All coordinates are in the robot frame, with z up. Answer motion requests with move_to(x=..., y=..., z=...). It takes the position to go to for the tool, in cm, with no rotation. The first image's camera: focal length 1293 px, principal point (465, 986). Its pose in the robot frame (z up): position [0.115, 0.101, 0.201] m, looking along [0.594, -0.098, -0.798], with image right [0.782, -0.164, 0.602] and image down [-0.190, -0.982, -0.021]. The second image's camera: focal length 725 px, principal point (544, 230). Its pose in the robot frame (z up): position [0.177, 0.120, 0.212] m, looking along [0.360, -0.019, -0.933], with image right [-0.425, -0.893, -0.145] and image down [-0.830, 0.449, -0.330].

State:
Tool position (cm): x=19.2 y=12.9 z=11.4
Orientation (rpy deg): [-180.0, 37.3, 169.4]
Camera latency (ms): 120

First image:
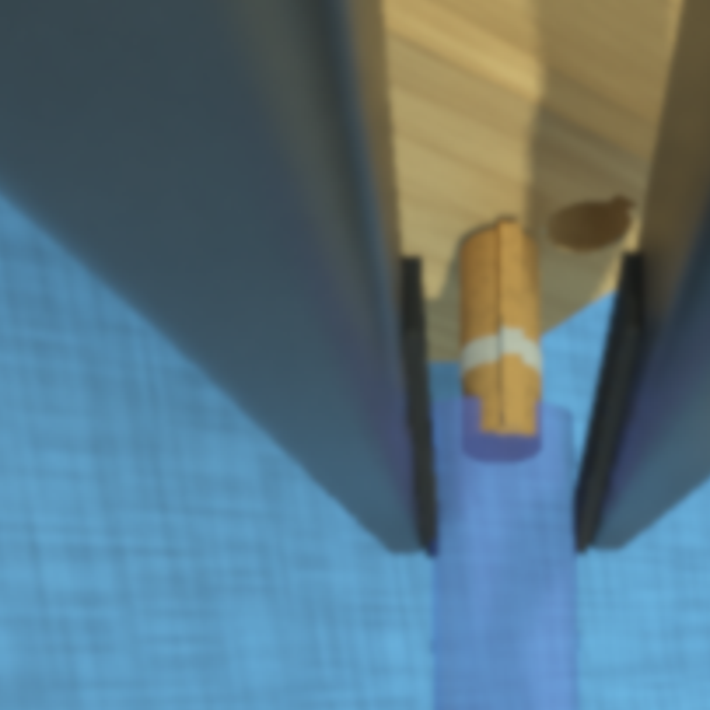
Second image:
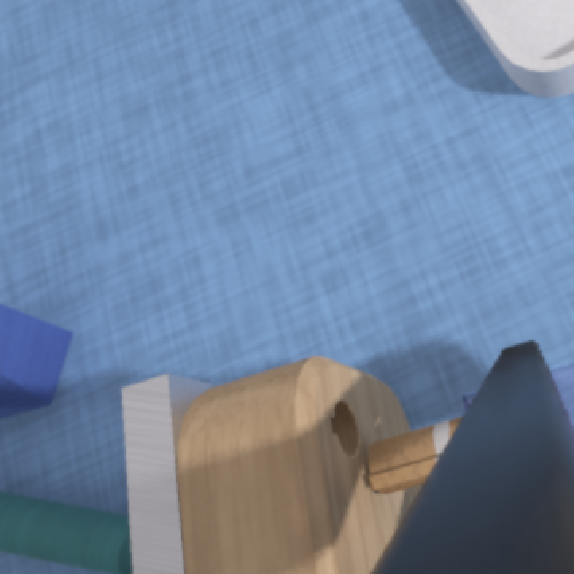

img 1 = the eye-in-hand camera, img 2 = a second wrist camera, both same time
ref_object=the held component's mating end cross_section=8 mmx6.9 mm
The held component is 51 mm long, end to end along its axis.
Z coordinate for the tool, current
11.4 cm
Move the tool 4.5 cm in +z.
move_to(x=19.2, y=12.9, z=15.9)
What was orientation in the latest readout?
[-180.0, 37.3, 169.4]
